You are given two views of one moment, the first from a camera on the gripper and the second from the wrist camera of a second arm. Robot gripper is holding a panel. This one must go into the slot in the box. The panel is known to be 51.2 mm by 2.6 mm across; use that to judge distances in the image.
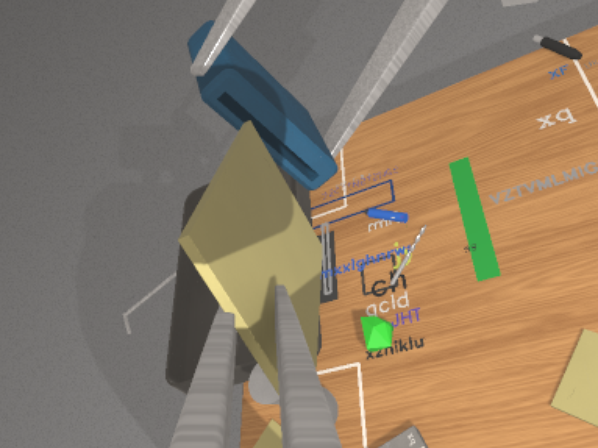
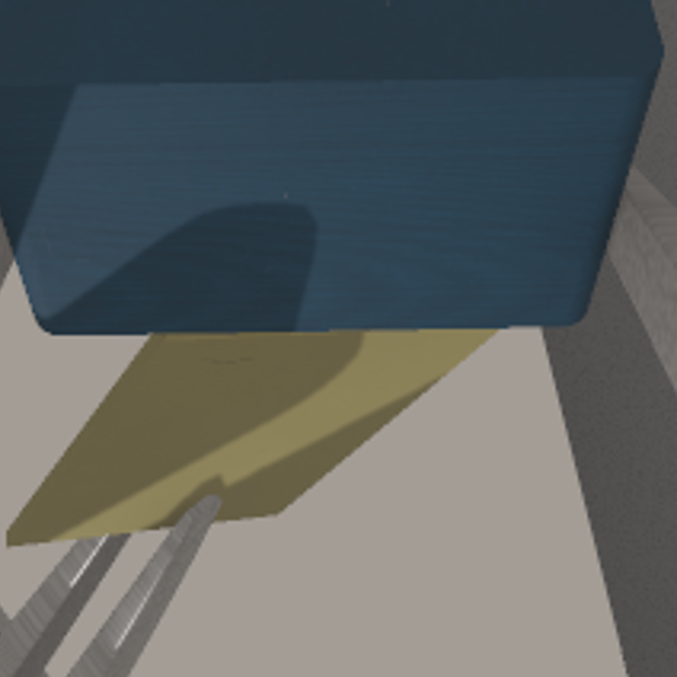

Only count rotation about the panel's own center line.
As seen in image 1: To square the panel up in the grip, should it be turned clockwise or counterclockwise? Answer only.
Clockwise

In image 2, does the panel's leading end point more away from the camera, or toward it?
Toward
